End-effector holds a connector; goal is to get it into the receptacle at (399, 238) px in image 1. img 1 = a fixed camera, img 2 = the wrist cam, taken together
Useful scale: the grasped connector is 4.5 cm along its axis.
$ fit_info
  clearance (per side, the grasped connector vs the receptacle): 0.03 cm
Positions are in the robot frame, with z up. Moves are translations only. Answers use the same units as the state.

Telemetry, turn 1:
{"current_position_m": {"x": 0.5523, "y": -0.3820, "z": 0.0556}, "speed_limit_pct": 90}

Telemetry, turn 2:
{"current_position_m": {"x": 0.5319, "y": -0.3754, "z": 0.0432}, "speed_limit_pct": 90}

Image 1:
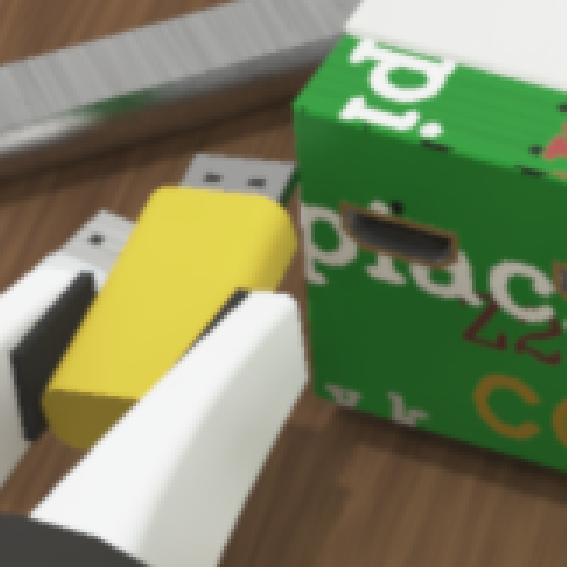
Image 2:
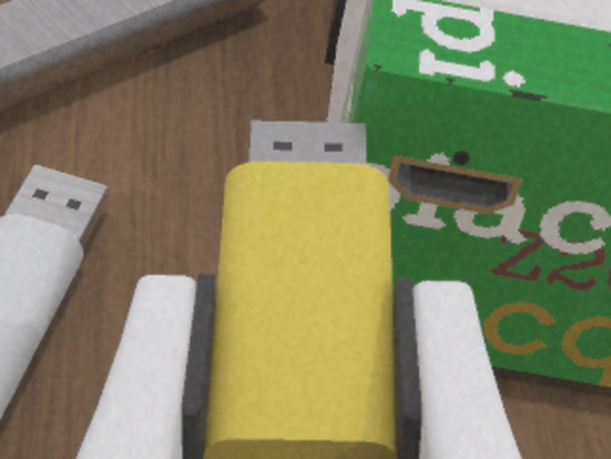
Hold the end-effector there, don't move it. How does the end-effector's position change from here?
{"x": 0.0000, "y": 0.0000, "z": 0.0000}
